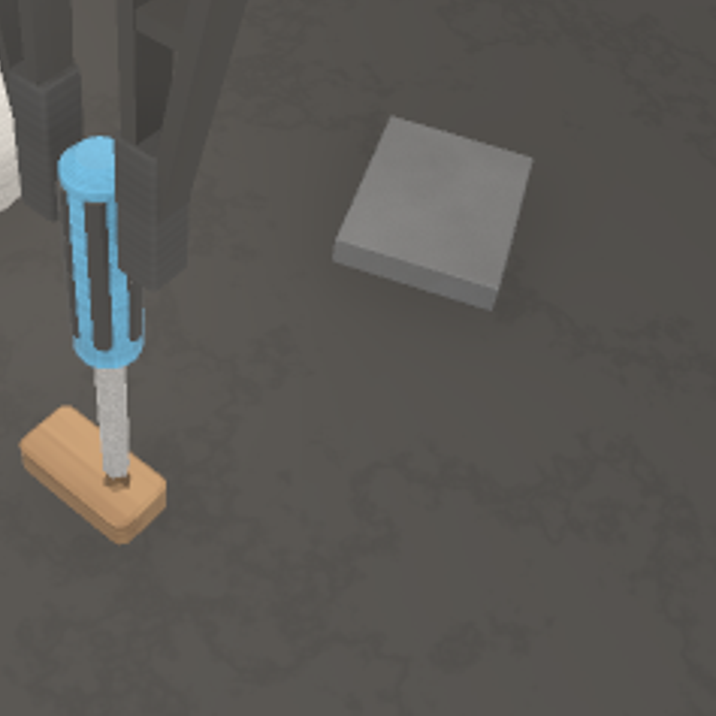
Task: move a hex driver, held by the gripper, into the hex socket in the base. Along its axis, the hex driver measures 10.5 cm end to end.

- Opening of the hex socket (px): (117, 479)
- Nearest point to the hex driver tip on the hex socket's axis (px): (116, 468)
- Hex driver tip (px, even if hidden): (116, 468)
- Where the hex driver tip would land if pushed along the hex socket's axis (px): (117, 479)
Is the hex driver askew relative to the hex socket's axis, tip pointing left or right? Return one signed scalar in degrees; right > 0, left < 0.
0
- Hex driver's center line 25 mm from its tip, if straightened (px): (112, 412)
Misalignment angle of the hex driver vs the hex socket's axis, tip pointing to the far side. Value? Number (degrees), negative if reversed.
0
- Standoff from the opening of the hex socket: 5 mm
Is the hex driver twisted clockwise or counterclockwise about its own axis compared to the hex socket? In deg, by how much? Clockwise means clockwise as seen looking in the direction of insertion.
Hard to tell from this view: somewhere between 24° clockwise and 7° counterclockwise. A closer look or another angle would help.
